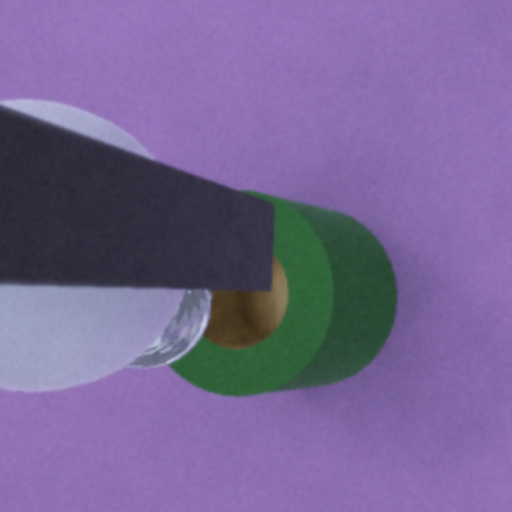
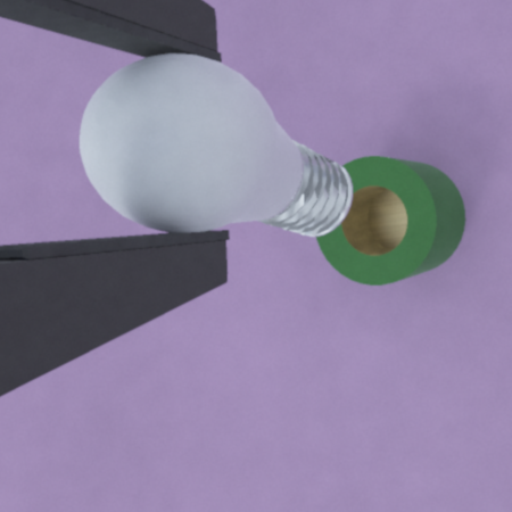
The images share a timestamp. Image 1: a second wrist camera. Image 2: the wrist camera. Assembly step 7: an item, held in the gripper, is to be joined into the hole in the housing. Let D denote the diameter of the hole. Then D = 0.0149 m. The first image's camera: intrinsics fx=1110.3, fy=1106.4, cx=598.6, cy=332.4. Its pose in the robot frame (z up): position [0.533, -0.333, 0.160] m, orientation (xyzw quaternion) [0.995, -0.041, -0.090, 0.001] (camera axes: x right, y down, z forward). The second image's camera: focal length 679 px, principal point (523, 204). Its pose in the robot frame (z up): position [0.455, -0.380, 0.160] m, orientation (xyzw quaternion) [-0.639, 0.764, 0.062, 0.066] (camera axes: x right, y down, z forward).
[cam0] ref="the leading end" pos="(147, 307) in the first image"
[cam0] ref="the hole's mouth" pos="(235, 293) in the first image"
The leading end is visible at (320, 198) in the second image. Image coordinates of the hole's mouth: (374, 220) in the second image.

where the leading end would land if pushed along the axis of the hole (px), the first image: (267, 309)
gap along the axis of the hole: 27.4 mm
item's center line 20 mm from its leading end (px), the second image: (235, 164)
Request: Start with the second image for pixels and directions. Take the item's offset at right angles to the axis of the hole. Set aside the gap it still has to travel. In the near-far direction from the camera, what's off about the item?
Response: It's too near the camera.
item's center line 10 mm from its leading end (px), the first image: (116, 290)
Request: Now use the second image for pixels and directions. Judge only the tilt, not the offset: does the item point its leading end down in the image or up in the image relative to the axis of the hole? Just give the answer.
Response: down
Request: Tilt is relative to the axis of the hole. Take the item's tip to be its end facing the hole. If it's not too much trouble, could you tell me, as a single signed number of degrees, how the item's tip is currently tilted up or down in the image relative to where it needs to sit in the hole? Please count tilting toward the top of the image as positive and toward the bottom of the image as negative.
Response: -15°
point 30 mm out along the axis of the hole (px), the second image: (303, 226)
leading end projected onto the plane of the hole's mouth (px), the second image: (381, 198)
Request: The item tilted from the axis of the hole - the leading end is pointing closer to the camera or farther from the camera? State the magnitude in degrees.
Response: 10 degrees closer
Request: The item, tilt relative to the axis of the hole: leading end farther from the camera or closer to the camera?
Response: closer
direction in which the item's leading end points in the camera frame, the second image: [0.35, 0.24, 0.91]
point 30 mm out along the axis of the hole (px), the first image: (94, 286)
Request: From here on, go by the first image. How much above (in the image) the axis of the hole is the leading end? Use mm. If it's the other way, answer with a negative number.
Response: -2.1
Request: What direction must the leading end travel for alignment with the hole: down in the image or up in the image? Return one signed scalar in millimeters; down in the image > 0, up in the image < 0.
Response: -2.1
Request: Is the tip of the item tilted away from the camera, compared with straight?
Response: Yes
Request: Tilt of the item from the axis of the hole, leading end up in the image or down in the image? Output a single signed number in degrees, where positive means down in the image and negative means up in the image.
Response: 10
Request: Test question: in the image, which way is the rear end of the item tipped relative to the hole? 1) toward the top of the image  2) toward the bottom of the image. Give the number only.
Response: 1
